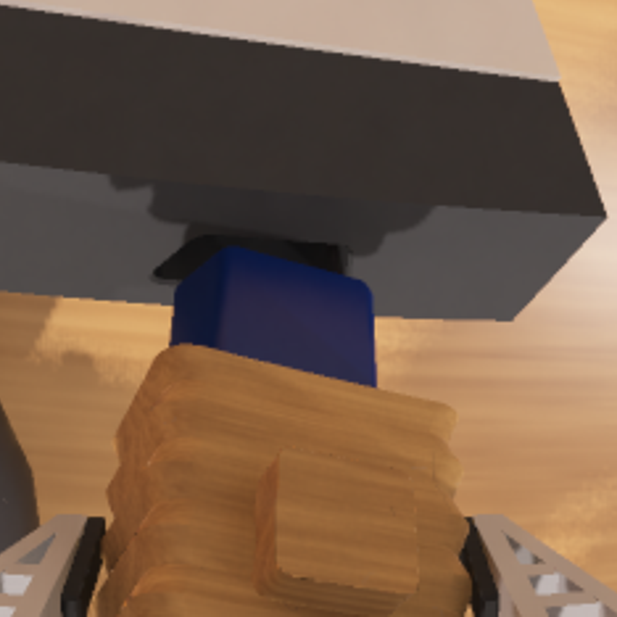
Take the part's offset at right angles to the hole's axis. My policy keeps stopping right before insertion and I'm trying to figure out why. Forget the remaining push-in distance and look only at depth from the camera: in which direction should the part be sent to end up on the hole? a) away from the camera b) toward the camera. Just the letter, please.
a
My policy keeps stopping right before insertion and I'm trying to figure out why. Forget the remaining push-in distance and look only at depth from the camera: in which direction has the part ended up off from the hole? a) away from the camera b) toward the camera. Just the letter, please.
b
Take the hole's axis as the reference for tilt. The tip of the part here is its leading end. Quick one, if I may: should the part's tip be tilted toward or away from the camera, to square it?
Toward
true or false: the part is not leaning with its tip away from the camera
false
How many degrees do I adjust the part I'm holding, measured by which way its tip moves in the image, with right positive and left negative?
-7°
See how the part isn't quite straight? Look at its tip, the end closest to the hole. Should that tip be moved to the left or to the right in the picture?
Left
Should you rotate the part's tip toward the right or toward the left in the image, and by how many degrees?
Toward the left, 7°
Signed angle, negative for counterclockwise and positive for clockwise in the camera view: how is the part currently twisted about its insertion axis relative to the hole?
2°
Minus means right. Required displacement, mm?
3.0 mm
